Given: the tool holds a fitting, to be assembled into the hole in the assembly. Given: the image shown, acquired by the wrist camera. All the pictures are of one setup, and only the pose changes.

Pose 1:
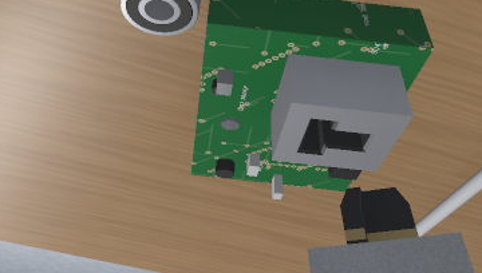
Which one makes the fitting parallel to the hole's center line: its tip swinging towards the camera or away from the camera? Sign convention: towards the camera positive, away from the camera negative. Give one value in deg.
-4

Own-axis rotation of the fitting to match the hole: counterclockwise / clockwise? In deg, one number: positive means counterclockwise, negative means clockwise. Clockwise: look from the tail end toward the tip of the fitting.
-24

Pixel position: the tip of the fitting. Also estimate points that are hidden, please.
[372, 193]

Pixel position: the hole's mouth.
[336, 140]

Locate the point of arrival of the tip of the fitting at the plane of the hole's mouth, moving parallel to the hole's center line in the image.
[362, 138]

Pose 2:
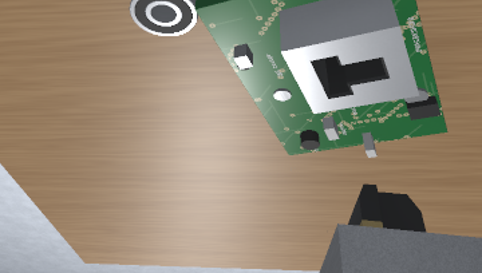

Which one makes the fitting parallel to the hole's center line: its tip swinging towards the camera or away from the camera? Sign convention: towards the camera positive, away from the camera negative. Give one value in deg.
1

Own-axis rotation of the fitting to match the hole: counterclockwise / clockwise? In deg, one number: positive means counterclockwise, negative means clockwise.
24

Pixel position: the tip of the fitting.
[381, 196]

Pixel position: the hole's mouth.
[352, 74]

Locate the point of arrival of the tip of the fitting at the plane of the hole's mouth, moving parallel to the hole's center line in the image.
[363, 103]

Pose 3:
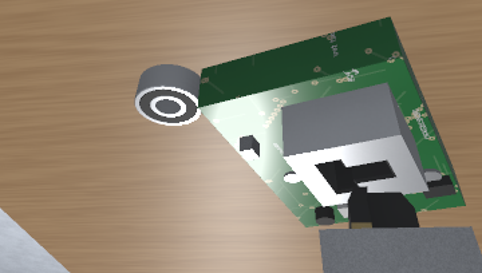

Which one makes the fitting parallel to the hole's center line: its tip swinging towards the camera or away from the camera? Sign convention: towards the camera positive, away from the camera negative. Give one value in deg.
2

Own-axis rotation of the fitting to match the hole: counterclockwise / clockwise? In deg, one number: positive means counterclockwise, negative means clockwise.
17

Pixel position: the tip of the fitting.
[376, 197]

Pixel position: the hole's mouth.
[358, 174]

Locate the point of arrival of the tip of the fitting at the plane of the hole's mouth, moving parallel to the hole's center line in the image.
[370, 163]

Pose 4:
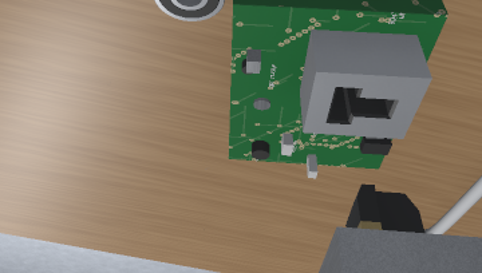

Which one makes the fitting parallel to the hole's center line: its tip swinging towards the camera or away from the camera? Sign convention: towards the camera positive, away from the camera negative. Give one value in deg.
0

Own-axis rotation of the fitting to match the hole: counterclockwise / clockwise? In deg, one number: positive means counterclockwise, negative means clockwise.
0

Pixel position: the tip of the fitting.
[379, 196]

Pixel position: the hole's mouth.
[362, 107]

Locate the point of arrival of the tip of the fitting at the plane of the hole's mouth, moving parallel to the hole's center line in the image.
[362, 107]

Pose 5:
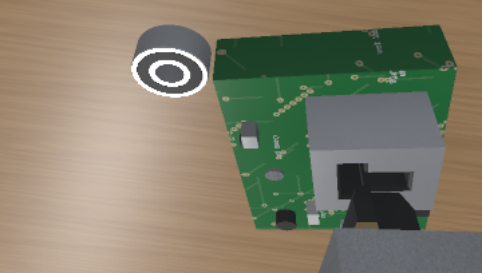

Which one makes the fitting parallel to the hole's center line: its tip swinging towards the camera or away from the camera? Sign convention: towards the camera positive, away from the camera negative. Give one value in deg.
-1

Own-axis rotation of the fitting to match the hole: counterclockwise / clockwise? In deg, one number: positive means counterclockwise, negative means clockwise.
10

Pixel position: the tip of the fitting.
[374, 196]

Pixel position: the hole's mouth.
[374, 182]

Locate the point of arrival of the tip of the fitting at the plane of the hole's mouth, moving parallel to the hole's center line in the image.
[372, 182]

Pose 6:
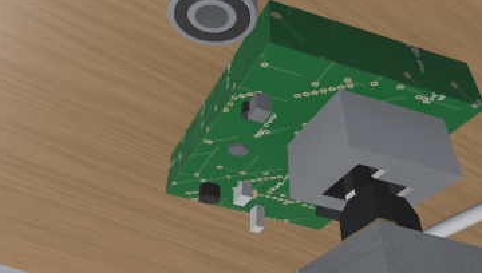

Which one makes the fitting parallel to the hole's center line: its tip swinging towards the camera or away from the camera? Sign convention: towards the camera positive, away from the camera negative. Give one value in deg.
0

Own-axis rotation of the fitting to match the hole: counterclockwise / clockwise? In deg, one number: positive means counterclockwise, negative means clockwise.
2

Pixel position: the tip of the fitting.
[380, 196]

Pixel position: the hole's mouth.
[371, 188]

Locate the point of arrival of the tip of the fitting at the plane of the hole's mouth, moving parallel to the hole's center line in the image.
[378, 185]

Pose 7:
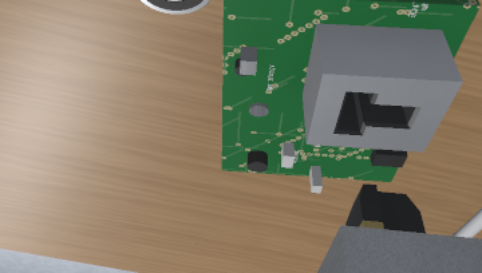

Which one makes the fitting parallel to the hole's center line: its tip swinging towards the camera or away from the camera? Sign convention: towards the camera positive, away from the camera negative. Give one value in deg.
0

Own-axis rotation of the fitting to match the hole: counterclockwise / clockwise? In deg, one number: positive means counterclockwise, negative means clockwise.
2

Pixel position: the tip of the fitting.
[380, 196]

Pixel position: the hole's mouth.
[377, 116]

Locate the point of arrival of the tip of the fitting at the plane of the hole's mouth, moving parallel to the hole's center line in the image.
[372, 152]

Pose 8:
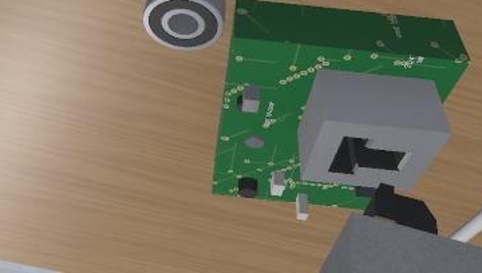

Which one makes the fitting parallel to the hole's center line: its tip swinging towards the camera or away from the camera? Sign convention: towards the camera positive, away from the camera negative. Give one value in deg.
5

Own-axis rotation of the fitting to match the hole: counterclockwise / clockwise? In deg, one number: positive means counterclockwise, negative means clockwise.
-1

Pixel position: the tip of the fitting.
[397, 199]

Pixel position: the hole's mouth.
[370, 158]

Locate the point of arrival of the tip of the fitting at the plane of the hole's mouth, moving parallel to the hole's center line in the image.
[389, 163]
